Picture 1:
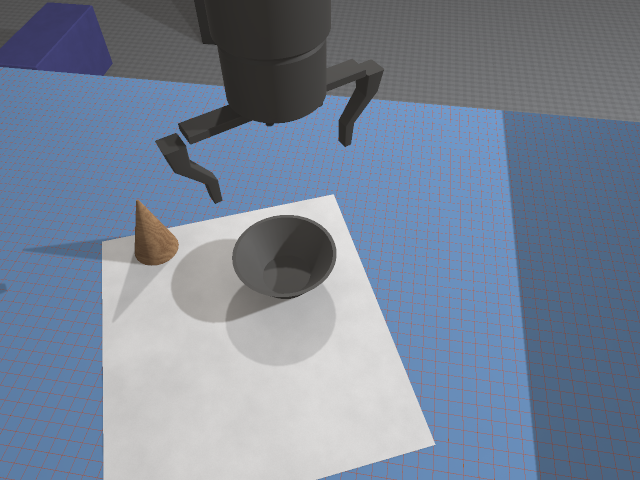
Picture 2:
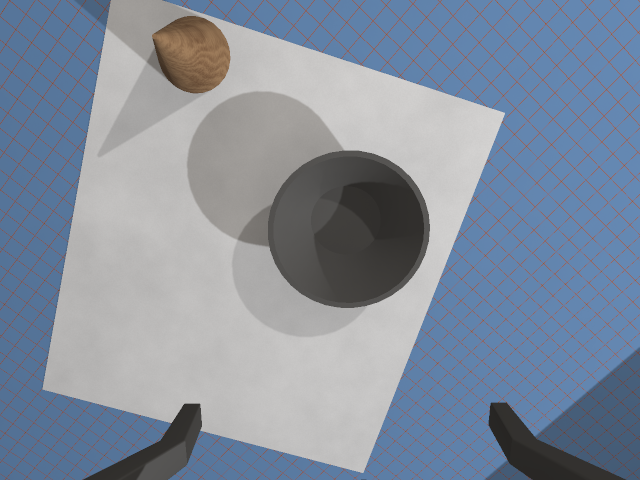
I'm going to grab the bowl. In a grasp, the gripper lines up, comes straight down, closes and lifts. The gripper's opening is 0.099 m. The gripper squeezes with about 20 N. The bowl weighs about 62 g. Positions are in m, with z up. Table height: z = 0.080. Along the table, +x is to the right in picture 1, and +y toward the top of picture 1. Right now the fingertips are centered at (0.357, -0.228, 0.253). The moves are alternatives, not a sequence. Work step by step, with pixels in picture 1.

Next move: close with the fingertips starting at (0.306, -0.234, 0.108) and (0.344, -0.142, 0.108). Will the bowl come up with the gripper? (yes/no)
Open fingertips: (237, 291) and (284, 217)
Their height above the table: 0.028 m
Way in: clear.
The fingers overlap it by 0.009 m from their tips.
Width at the pads: 0.088 m
Once gripped, the pads press on it about 20° from head-on.
Weight: about 62 g
Center of mass: (285, 266), 0.024 m horizontally from the middle of where it's gripped
The pads can hold that.
Answer: yes

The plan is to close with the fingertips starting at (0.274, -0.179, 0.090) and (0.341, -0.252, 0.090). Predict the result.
Open fingertips: (213, 256) and (276, 318)
Their height above the table: 0.010 m
Way in: clear.
The fingers overlap it by 0.027 m from their tips.
They meet a corner or a slope.
That's too steep for friction to hold.
Answer: It slips out as the fingers close.
